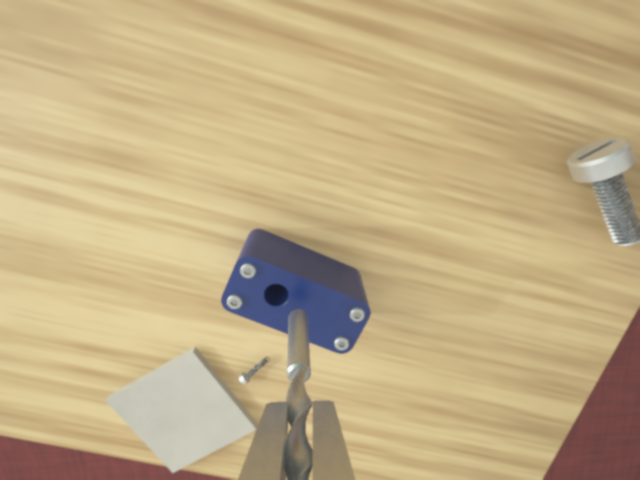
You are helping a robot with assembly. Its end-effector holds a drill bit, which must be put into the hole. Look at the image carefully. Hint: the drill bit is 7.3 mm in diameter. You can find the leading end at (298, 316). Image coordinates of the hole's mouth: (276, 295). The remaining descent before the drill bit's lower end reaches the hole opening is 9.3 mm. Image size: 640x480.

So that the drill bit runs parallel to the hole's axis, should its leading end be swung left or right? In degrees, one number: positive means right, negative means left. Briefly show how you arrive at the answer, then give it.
Leading end at (298, 316)
50 mm back along its center line: (299, 409)
If it were straight, that would be at (293, 409)
The difference has a component of 5.8 px right
At about 3.78 px/mm, that's 5.8 / 3.78 = 1.5 mm
Its rear end leans asin(1.5 / 50) = 2° that way, so its leading end points left
Answer: 2
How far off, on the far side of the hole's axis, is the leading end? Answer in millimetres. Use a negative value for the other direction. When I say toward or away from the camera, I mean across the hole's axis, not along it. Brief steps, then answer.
Leading end at (298, 316), hole at (276, 295)
Gap along the axis ≈ 9.3 mm
Pushed straight in, it lands at (298, 305)
Its miss has a component of 7.7 px to the far side
Scale that way ≈ 2.3 px/mm
Offset = 7.7 / 2.3 = 3.3 mm
Answer: 3.3
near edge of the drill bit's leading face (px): (299, 310)
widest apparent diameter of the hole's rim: 25 px
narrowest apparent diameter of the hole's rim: 22 px
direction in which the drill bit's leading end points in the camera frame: [-0.05, -0.32, 0.95]
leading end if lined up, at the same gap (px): (274, 306)
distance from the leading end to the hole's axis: 9.8 mm
